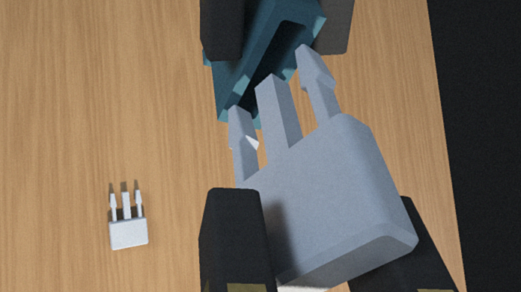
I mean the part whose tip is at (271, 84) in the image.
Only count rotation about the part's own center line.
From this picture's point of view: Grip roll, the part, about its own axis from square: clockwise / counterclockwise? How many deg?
31° clockwise

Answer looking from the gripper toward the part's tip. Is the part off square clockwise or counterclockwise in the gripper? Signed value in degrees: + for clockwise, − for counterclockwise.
+31

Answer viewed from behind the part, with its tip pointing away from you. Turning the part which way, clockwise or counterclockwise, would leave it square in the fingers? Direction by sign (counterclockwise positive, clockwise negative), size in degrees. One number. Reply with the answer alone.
+31
